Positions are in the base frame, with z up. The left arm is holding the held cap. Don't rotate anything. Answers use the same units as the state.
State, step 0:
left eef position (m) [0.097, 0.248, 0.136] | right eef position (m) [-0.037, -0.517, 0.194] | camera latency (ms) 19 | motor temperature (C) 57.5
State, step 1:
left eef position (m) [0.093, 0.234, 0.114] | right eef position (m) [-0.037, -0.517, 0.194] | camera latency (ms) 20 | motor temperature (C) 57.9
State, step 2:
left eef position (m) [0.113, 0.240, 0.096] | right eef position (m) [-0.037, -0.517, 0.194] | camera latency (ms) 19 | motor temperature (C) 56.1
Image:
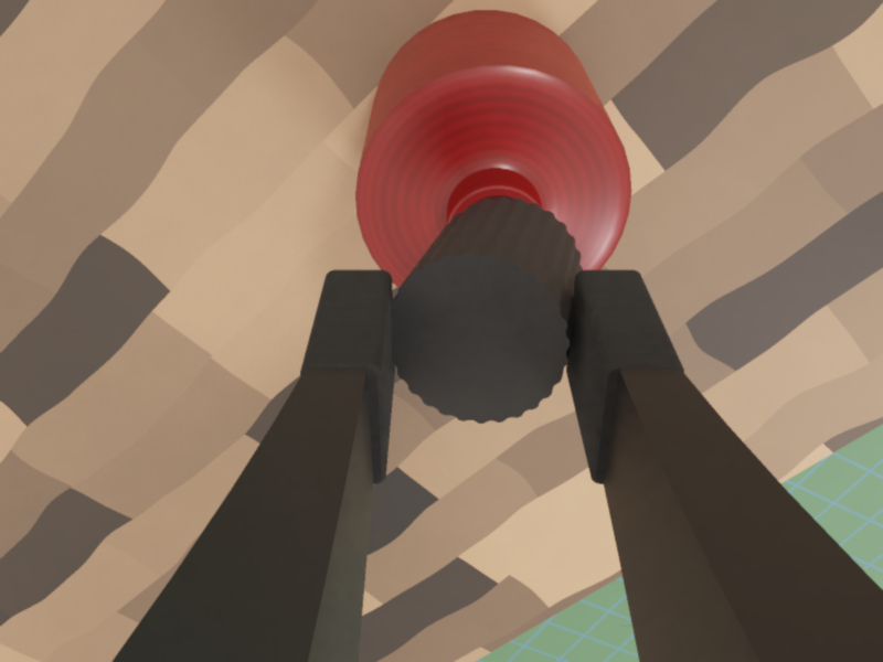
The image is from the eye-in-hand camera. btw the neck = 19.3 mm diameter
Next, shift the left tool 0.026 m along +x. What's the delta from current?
[0.026, 0.000, 0.000]
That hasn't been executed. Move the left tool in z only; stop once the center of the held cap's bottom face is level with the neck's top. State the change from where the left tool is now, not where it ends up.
[0.000, 0.000, -0.015]
